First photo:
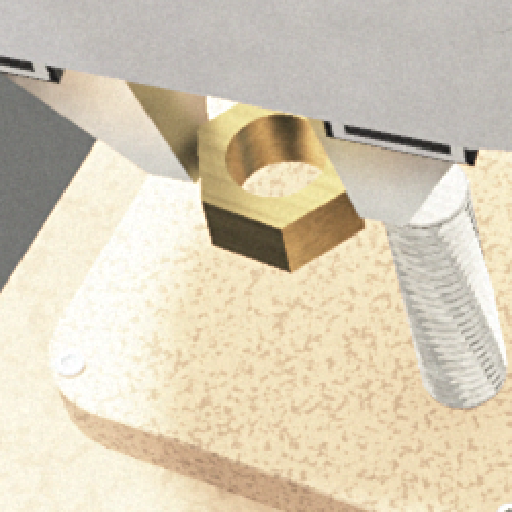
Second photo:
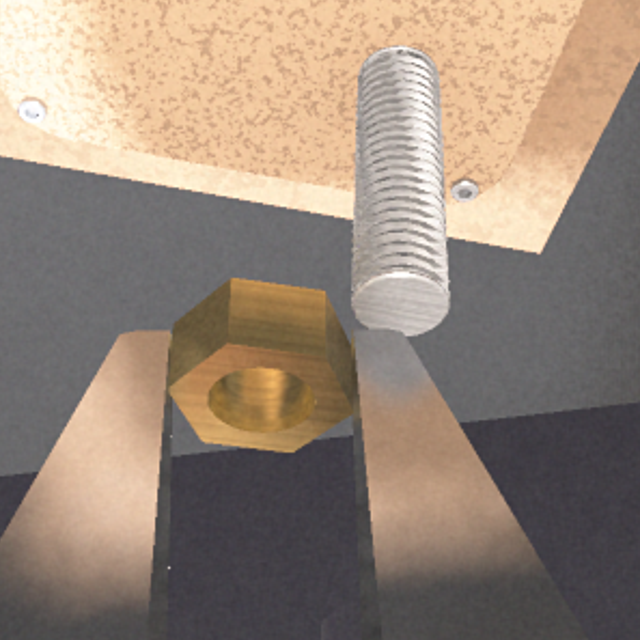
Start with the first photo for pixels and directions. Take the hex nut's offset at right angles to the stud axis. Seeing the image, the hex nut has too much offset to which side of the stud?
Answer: The left
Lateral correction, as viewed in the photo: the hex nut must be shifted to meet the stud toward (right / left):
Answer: Right
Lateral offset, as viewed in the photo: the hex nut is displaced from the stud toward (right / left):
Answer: Left
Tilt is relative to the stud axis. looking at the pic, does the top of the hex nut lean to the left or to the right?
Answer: right
